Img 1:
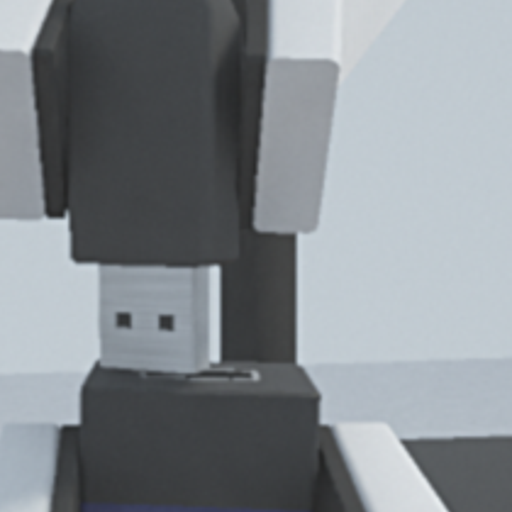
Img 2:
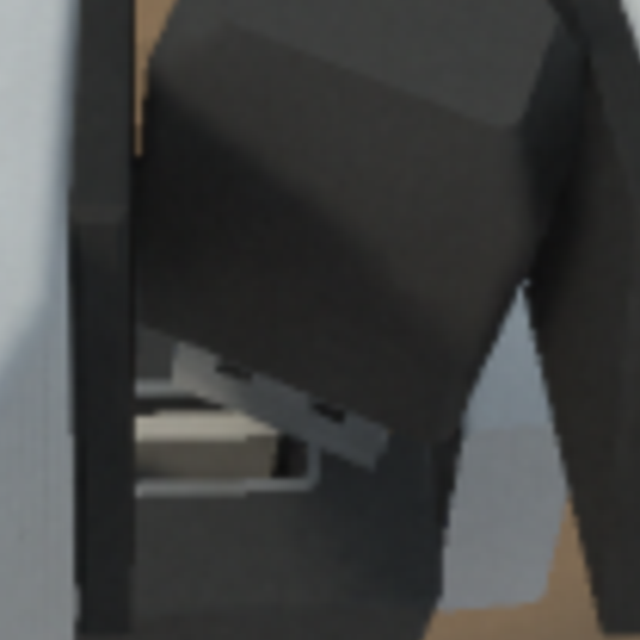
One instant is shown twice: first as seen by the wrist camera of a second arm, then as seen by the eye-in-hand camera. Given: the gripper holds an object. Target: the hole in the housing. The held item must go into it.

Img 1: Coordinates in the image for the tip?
(154, 368)
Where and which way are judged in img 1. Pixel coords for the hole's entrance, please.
(199, 374)
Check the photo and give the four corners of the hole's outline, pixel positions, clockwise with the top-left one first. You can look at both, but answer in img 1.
(147, 369), (251, 371), (253, 379), (145, 376)
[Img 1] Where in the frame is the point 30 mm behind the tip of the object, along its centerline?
(151, 97)
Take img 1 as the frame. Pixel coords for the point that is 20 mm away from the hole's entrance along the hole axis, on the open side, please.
(204, 199)
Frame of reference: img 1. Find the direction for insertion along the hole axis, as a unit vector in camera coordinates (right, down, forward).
[-0.02, 0.98, 0.17]
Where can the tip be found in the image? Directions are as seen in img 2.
(285, 391)
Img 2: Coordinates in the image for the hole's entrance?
(192, 437)
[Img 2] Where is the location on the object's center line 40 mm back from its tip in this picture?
(377, 50)
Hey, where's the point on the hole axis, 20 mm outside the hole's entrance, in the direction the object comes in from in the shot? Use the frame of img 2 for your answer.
(207, 297)
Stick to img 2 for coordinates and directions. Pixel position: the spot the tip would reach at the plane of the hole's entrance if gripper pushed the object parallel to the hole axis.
(284, 397)
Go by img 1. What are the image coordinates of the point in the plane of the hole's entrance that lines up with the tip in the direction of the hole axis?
(153, 376)
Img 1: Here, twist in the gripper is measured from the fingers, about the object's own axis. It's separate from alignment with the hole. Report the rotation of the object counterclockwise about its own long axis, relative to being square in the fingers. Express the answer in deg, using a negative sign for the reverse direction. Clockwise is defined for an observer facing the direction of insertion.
-22
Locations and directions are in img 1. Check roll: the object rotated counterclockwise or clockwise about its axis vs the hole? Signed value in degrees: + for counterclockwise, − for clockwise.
-25
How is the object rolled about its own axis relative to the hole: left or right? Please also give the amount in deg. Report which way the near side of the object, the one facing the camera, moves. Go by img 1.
left, 25°
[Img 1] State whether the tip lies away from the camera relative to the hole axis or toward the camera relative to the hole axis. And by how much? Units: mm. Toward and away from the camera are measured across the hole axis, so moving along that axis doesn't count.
toward, 2 mm
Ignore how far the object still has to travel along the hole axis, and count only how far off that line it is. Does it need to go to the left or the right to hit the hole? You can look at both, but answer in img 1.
right
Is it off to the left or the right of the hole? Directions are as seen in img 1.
left
